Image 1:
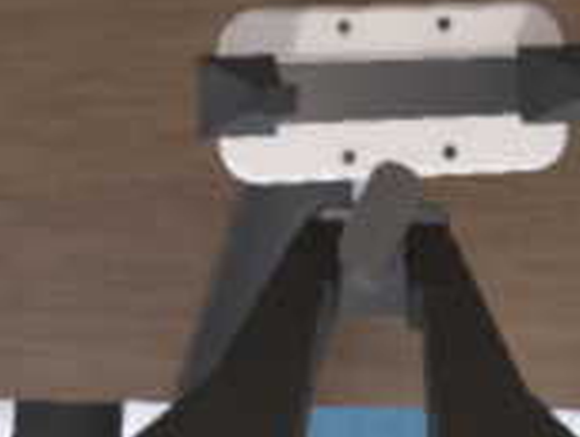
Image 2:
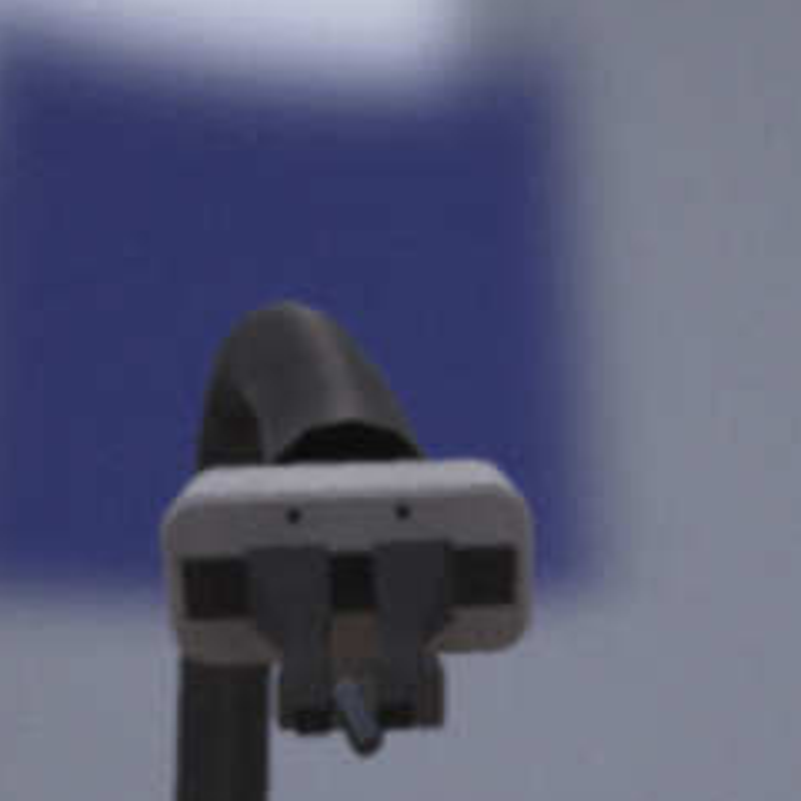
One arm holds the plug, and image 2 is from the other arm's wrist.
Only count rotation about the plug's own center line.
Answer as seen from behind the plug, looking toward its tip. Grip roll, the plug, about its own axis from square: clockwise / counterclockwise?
clockwise
